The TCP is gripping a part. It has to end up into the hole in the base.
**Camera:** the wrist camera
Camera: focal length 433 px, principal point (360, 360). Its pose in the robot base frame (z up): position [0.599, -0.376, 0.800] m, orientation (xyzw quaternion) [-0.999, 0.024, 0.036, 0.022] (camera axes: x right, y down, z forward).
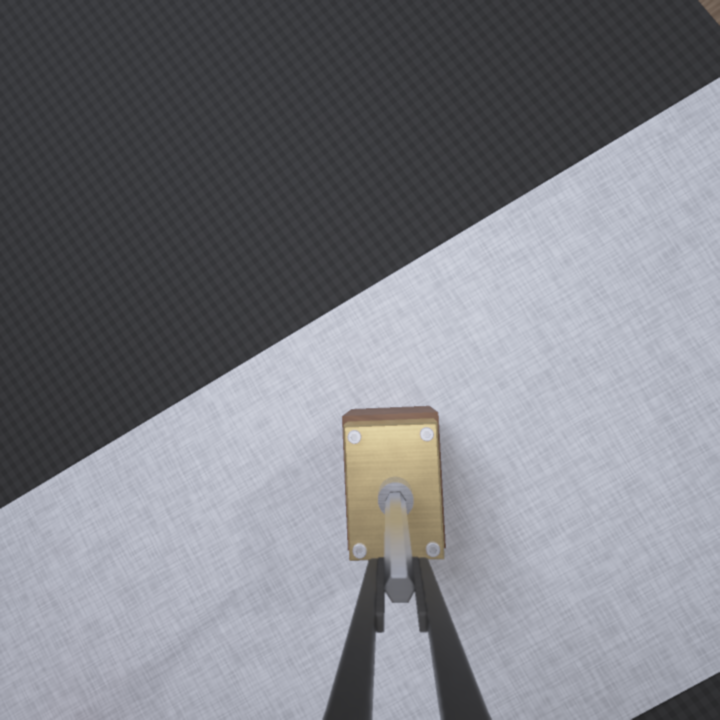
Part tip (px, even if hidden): (395, 500)
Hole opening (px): (395, 500)
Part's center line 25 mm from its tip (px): (396, 521)
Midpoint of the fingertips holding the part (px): (398, 563)
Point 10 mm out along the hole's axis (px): (395, 506)
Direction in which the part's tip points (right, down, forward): [0.07, 0.00, 1.00]
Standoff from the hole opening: 0.3 mm
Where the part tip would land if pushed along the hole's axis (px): (395, 500)
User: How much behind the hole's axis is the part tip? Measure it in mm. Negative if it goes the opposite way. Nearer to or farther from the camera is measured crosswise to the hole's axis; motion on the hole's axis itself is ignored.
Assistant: 0.1
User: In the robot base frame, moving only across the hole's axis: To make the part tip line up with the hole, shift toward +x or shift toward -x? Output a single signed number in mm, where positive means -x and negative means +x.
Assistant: -0.2
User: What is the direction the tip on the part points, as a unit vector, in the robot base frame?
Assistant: [-0.01, 0.04, -1.00]
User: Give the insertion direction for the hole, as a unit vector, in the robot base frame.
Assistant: [0.00, 0.00, -1.00]
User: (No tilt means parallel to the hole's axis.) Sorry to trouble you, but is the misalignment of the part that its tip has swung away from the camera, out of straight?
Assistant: No
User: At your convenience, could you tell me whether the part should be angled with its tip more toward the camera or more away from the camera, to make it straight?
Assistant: Away
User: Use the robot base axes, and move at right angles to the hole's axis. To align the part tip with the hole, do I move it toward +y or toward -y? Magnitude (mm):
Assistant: +y, 0.1 mm
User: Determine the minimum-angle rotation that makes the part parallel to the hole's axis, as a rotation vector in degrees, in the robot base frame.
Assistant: [-2, 0, 0]
